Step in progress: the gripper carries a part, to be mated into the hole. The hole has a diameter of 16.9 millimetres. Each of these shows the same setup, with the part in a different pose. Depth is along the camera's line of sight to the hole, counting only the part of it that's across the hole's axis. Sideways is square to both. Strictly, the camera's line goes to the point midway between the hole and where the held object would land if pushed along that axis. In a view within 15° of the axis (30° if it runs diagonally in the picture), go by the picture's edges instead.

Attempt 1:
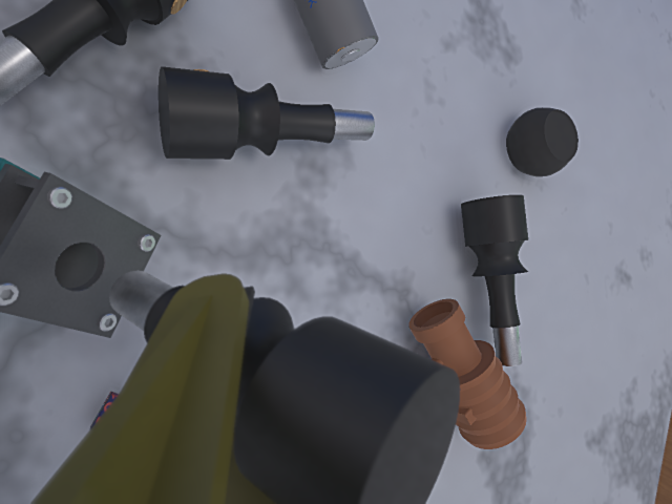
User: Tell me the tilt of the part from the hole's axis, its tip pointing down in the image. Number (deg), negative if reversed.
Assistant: -6
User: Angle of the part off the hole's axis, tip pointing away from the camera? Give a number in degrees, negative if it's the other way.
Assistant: 8
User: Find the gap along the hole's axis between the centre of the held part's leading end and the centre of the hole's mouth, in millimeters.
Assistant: 27

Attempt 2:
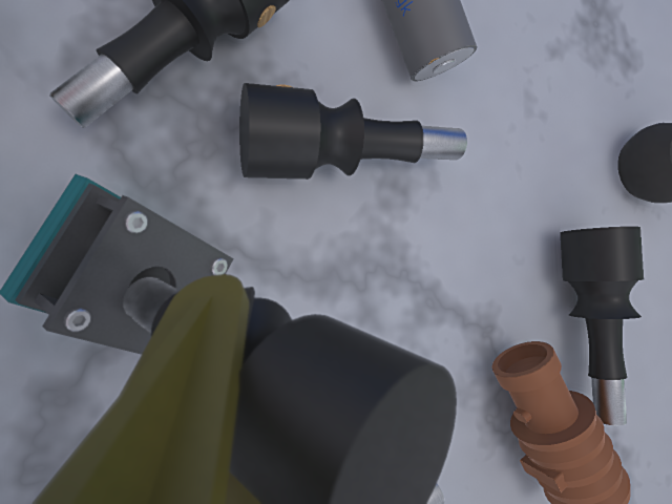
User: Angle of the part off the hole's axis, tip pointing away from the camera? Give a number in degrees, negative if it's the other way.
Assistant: 6
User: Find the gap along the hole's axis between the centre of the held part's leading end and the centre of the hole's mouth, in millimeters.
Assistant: 1

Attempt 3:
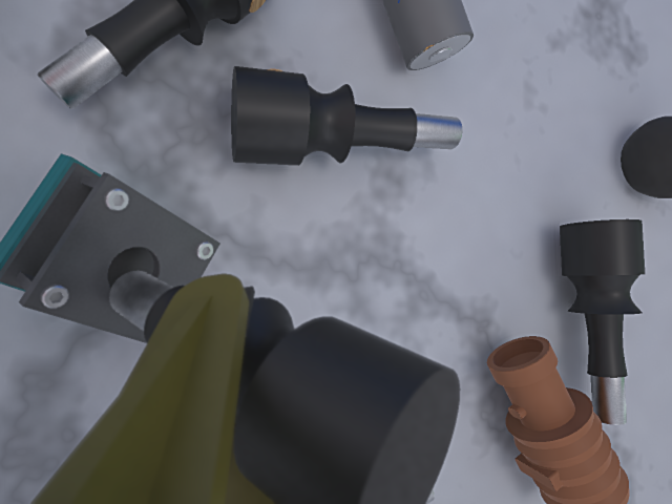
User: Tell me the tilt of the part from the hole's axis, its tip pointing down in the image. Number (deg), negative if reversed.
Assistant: 1
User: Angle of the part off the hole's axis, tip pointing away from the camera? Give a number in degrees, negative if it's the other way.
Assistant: -1
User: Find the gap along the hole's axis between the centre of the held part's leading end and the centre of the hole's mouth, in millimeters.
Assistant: 6

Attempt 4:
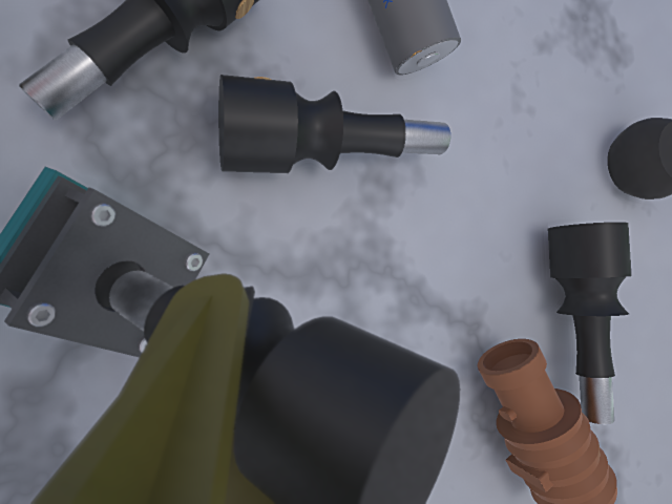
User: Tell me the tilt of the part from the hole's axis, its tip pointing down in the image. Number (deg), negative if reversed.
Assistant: 0
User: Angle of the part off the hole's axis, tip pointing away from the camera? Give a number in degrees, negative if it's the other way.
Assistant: 0
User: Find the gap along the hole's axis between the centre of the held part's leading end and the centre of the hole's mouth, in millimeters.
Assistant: 6

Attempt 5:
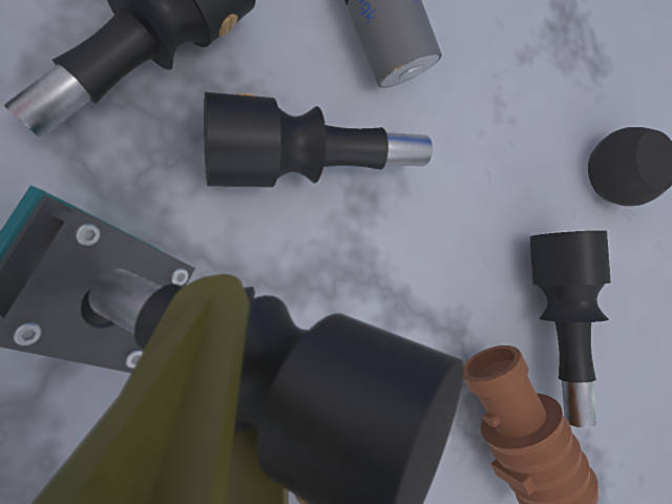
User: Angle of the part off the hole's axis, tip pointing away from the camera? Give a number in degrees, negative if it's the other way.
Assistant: -6
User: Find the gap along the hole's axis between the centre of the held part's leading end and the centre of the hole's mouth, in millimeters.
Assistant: 12

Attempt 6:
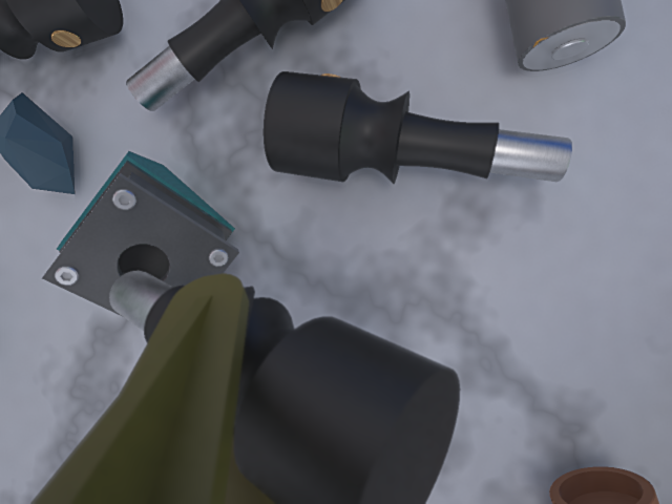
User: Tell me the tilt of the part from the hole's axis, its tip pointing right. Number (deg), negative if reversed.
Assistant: -30
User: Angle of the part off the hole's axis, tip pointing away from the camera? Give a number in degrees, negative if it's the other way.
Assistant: 11
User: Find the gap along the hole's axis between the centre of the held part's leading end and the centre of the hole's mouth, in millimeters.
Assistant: 18

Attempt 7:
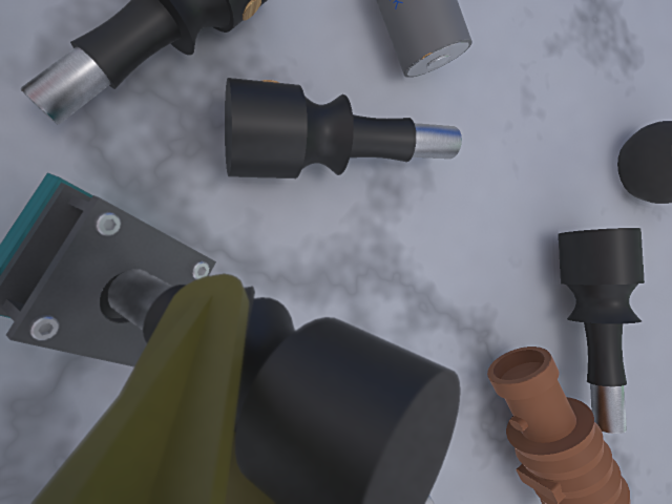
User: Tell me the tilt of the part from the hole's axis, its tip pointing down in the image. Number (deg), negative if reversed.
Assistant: 0
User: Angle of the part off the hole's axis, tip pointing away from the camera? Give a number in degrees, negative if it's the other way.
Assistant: -1
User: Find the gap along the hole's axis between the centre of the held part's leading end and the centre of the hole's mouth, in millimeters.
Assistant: 0

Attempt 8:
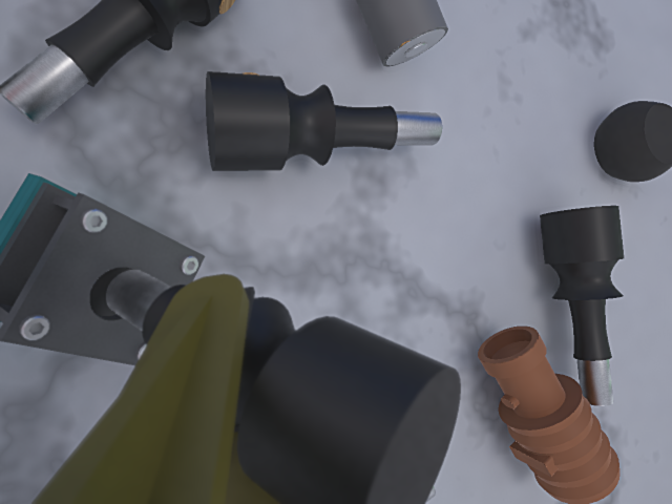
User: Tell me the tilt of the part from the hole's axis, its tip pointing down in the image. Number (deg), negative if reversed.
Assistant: -2
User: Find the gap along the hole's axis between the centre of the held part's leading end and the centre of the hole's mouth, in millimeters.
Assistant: 3
